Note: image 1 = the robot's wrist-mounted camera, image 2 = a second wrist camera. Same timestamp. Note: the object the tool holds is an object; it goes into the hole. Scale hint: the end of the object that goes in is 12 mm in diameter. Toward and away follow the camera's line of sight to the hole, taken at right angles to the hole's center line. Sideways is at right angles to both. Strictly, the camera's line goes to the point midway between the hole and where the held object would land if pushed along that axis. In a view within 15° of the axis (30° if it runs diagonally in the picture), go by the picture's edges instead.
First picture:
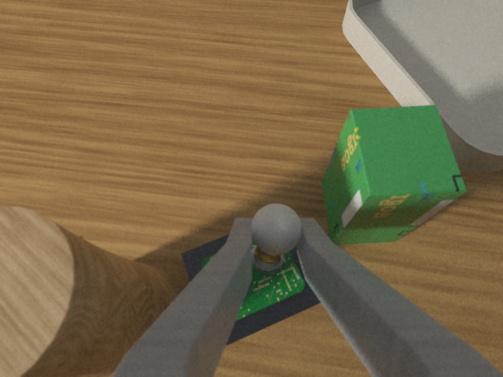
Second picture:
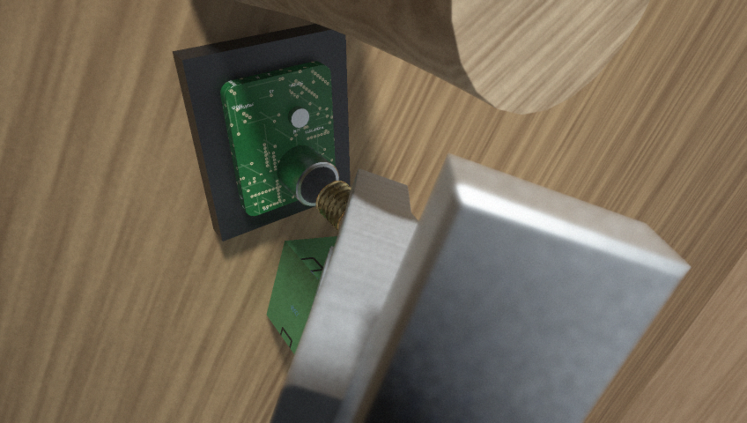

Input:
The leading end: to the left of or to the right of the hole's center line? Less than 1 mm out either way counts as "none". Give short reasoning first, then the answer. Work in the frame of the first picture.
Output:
Leading end at (268, 251), hole at (267, 255)
Gap along the axis ≈ 7.3 mm
Pushed straight in, it lands at (267, 254)
Its miss has a component of 0.0 px to the left
Scale that way ≈ 2.14 px/mm
Offset = 0.0 / 2.14 = 0.0 mm
Final answer: none
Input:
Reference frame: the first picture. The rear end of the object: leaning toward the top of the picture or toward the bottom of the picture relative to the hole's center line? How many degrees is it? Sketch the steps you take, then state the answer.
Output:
Leading end at (268, 251)
30 mm back along its center line: (278, 222)
If it were straight, that would be at (269, 231)
The difference has a component of 8.9 px toward the top of the picture
At about 2.63 px/mm, that's 8.9 / 2.63 = 3.4 mm
Its rear end leans asin(3.4 / 30) = 7° that way, so its leading end points toward the bottom of the picture
Final answer: 7° up
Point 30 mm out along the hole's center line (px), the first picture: (269, 237)
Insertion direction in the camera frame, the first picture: [0.03, 0.42, 0.91]
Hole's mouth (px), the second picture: (318, 185)
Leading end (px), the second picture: (331, 196)
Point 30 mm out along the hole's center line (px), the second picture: (374, 235)
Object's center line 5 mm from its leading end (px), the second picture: (341, 205)
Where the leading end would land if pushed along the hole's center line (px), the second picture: (319, 185)
